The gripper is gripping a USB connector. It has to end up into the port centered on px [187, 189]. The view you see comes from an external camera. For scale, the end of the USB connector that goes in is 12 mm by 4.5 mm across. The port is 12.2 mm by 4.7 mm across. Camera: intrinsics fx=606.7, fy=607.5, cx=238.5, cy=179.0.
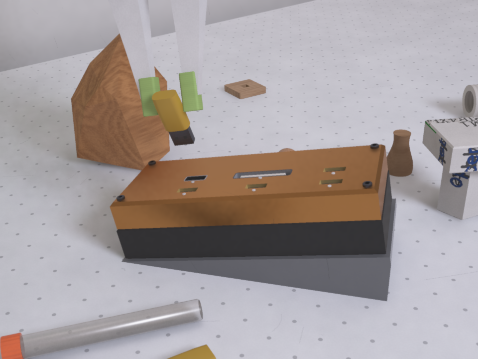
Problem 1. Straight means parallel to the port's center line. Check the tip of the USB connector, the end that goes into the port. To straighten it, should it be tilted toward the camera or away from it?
Toward the camera
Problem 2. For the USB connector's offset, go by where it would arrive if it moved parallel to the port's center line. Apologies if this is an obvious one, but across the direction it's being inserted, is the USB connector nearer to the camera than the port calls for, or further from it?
further
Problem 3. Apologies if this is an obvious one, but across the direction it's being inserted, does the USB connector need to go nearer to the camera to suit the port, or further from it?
nearer
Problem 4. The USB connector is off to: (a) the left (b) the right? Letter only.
b
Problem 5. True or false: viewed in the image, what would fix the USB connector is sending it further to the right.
False
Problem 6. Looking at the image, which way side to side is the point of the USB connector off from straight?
Right
